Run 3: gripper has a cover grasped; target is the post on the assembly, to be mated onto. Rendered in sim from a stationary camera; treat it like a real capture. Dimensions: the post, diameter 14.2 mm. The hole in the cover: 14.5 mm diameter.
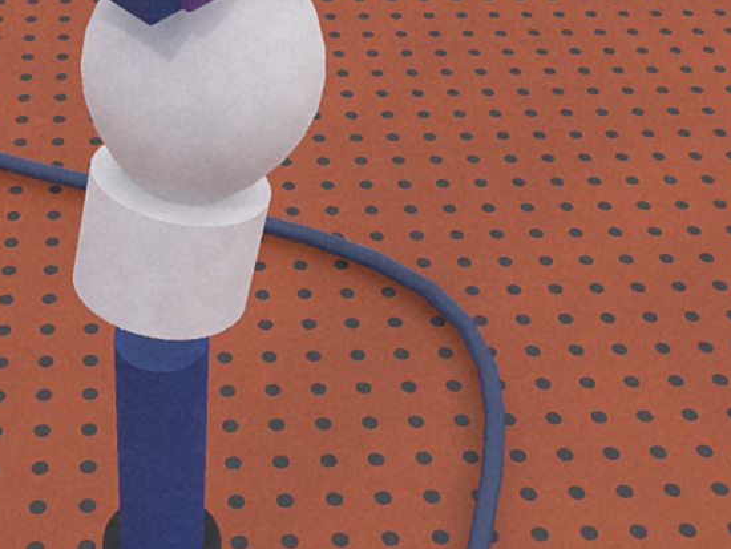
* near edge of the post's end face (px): (161, 371)

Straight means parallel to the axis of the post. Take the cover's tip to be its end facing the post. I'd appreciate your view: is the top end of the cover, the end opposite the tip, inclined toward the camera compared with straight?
No

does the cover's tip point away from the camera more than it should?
no
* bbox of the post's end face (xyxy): [113, 303, 209, 371]
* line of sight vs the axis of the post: 44°
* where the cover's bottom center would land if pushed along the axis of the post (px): (159, 352)
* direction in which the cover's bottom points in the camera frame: [-0.18, 0.86, 0.48]
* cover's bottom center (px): (159, 288)
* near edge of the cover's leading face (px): (162, 340)
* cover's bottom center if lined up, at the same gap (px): (161, 272)

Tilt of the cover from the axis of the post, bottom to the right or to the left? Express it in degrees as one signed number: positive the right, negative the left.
-9

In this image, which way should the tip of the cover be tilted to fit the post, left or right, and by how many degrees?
Right, 9 degrees

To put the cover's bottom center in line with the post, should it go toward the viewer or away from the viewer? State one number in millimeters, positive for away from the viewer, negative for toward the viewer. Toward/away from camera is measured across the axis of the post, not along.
3

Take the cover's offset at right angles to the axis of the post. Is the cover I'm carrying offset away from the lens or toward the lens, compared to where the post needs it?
It's offset toward the lens.
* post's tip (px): (161, 336)
